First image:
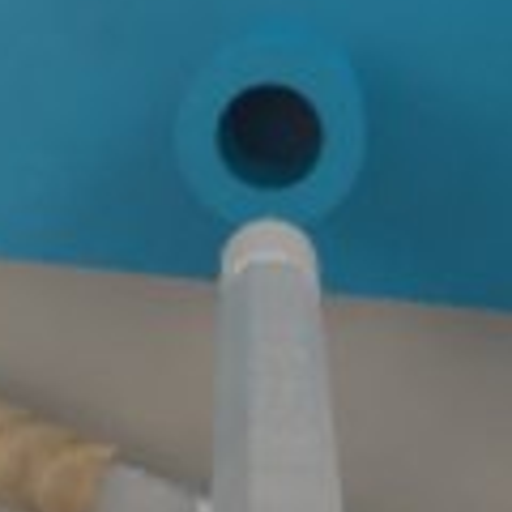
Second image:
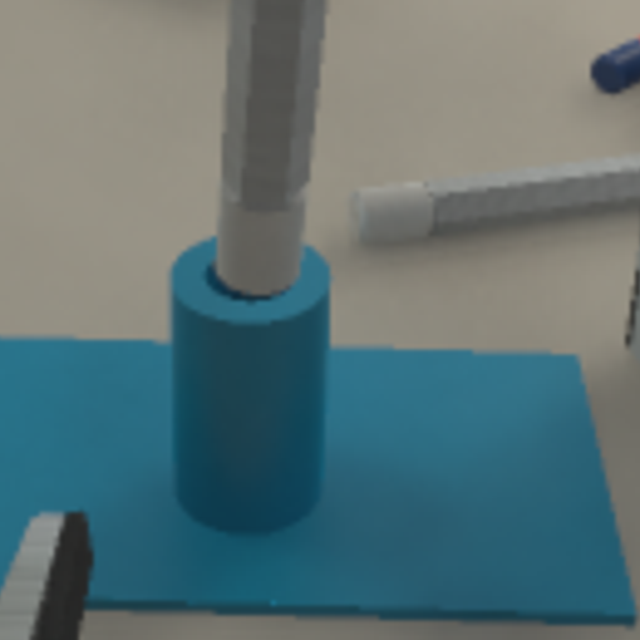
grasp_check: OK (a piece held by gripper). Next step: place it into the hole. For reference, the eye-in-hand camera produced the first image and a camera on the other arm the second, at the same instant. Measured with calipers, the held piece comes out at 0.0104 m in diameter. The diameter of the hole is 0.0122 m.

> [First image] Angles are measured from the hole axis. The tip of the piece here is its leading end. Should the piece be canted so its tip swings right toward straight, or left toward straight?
Right
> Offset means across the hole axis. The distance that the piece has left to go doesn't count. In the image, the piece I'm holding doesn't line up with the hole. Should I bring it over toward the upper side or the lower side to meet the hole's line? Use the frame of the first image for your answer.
upper
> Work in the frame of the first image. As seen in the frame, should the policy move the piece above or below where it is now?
Above
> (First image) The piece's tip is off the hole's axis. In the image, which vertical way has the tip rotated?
Up
